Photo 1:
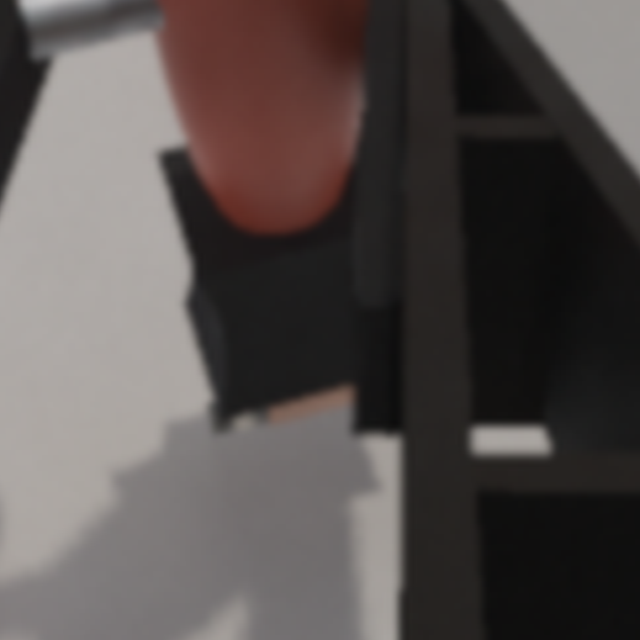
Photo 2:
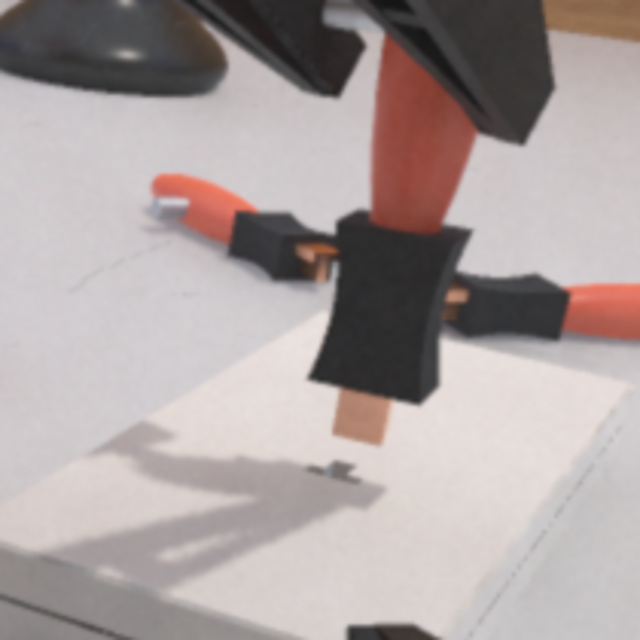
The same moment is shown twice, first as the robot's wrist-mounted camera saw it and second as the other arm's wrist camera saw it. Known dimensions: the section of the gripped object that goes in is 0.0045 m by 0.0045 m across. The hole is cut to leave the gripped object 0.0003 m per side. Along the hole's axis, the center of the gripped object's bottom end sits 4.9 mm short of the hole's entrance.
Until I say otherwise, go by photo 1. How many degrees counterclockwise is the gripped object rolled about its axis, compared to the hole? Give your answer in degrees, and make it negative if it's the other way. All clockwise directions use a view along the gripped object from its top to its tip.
2

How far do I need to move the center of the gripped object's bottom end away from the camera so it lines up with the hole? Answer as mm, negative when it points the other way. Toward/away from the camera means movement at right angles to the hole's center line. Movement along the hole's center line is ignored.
2.7

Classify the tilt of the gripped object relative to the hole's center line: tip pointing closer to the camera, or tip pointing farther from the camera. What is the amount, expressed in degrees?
0°
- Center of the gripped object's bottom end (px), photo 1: (301, 380)
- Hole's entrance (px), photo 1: (248, 384)
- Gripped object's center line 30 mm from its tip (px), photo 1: (263, 39)
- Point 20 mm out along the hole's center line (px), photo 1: (225, 183)
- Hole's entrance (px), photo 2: (337, 469)
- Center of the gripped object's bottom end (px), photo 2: (362, 434)
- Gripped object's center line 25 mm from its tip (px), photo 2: (420, 148)
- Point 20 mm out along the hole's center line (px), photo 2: (383, 255)
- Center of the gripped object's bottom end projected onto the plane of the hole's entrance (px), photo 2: (351, 486)
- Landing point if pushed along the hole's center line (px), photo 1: (304, 423)

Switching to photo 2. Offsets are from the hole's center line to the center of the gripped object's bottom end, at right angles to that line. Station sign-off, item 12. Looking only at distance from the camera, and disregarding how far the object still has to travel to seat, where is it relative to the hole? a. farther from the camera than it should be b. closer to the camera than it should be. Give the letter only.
b

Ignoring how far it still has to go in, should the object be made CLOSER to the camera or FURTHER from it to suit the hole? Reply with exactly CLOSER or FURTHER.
FURTHER

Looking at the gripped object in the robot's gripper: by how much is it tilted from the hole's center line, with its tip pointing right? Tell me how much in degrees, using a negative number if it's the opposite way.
1
